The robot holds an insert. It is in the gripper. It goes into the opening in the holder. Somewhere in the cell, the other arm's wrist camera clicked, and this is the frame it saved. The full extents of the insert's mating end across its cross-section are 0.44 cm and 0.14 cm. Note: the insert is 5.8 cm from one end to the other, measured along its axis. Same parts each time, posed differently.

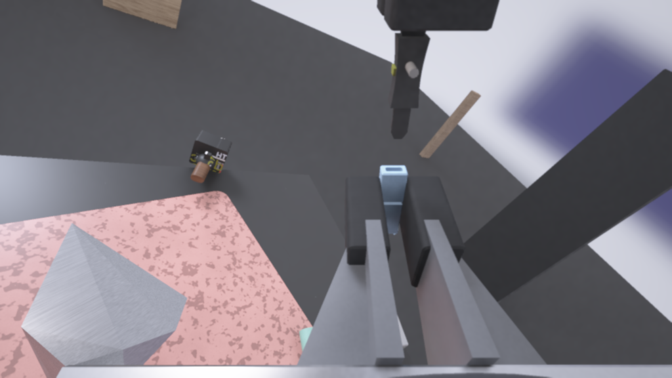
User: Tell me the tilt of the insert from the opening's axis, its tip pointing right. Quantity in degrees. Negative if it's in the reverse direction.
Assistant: 0

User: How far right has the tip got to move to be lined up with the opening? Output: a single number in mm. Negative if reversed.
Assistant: 0

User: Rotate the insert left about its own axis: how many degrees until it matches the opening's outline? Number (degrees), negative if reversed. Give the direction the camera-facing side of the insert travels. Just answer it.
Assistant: 0

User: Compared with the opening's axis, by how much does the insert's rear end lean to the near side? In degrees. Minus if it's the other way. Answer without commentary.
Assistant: 0
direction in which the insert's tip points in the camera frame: [0.00, 0.78, 0.63]
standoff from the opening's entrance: 10 mm

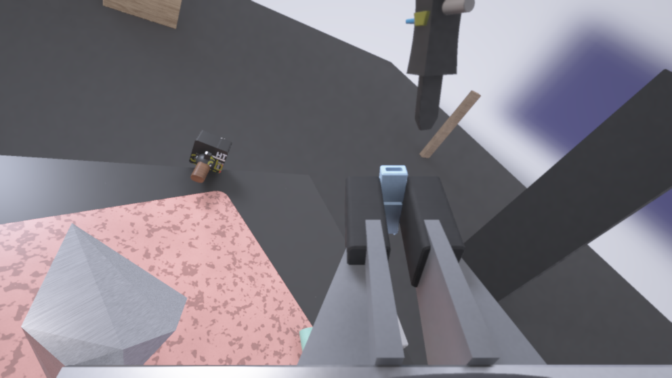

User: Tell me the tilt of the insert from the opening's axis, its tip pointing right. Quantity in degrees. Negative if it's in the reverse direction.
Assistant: 4

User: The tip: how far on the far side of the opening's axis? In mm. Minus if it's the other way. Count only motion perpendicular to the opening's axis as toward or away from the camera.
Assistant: -21

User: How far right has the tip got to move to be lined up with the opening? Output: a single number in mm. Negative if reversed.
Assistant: -5

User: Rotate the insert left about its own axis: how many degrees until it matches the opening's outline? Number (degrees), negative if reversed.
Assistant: 23

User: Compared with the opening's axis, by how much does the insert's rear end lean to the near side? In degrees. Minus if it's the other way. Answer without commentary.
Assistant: -13
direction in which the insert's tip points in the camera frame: [0.01, 0.91, 0.42]
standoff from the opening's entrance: 25 mm

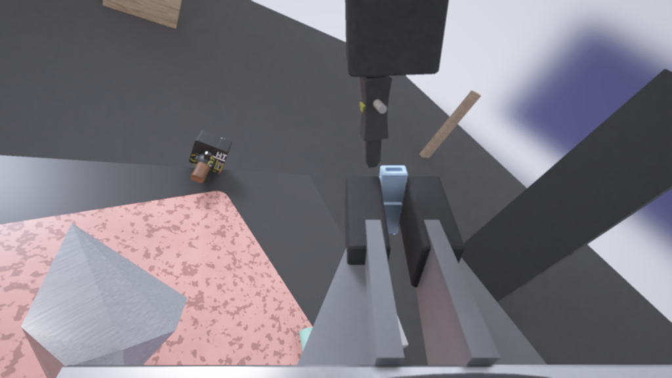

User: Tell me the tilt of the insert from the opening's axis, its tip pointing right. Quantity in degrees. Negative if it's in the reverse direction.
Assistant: 3

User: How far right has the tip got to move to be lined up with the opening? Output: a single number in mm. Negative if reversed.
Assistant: 6

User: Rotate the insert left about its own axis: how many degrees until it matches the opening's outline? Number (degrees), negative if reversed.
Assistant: 11

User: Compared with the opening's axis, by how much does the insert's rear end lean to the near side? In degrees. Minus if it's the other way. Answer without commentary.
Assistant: -4
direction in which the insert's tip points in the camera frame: [0.04, 0.83, 0.56]
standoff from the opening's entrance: 0 mm

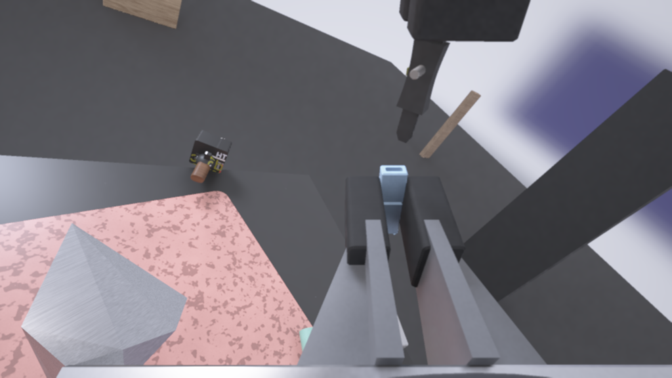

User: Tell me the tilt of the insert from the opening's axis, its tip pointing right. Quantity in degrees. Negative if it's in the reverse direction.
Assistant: -7

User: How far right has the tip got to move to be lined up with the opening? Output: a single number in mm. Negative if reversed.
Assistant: -1

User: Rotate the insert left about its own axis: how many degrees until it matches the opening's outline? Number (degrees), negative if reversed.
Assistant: -32
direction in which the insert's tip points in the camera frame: [-0.13, 0.77, 0.63]
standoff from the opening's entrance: 10 mm

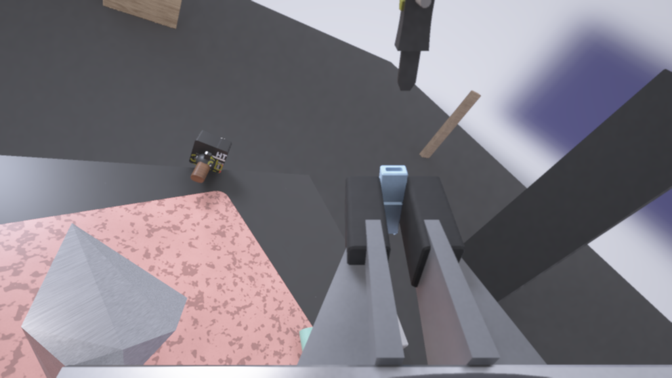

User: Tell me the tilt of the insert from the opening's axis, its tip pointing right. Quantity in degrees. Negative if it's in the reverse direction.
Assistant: 0

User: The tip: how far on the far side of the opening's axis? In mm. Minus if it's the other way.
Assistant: 0

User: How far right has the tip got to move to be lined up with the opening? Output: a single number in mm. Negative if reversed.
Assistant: 0

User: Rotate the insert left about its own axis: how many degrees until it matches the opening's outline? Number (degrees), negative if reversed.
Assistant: 0

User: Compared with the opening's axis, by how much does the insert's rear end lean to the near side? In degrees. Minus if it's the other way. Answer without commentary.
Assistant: 0
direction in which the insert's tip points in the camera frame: [0.00, 0.78, 0.63]
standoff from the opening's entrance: 24 mm

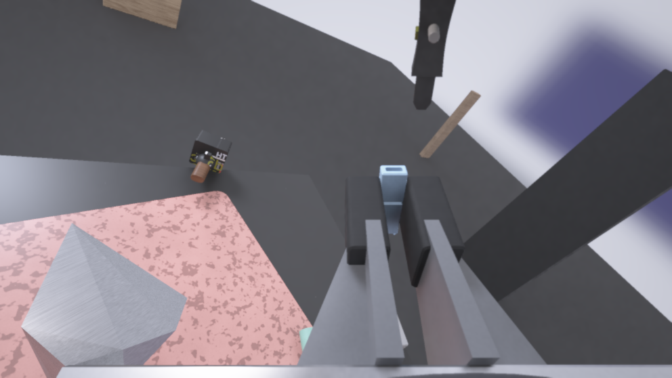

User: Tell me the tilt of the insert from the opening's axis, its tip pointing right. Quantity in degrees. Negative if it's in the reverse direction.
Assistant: 2

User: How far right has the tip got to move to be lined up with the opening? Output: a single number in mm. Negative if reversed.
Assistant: -5

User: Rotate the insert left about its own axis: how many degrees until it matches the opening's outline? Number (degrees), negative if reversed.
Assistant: -11

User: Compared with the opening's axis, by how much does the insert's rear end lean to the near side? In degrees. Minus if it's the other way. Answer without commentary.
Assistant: 7
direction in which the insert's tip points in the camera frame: [0.06, 0.71, 0.70]
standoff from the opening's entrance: 19 mm

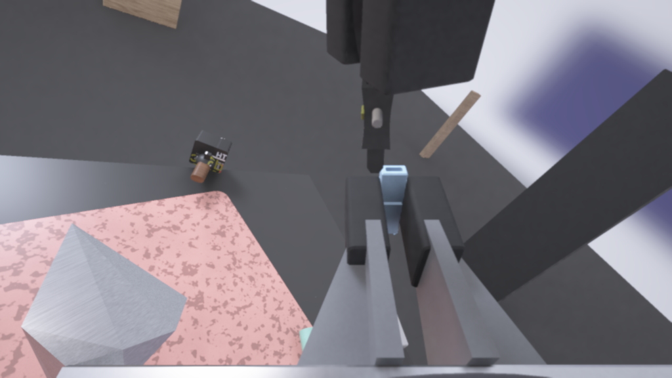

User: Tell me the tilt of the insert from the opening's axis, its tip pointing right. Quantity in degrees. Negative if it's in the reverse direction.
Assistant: 2

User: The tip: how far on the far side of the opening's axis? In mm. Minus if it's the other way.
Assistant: -7

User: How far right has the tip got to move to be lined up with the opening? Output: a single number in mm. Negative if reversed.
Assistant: 5

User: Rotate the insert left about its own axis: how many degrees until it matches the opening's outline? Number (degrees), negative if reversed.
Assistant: -6

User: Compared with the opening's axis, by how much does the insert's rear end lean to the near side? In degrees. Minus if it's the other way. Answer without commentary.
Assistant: 6
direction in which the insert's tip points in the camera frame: [0.06, 0.71, 0.70]
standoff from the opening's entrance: 3 mm

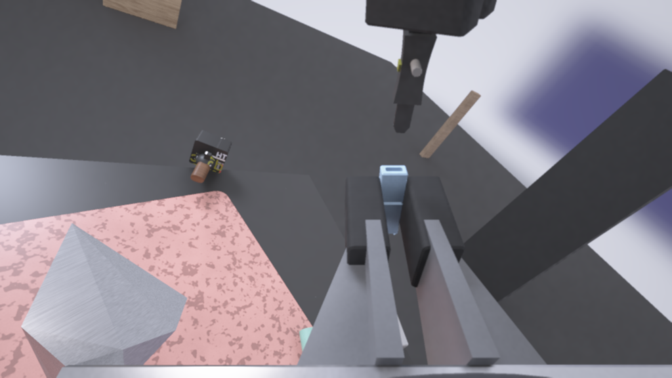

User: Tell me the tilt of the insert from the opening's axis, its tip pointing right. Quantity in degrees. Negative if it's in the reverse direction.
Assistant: -3

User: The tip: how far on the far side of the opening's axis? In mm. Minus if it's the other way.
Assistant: 2

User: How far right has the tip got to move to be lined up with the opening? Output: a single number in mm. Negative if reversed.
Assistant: 0

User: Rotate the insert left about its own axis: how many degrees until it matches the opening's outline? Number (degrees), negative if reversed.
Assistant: -5

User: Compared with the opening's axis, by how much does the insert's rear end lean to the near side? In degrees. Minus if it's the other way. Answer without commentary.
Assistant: 4
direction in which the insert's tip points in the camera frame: [-0.03, 0.72, 0.69]
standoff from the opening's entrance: 11 mm
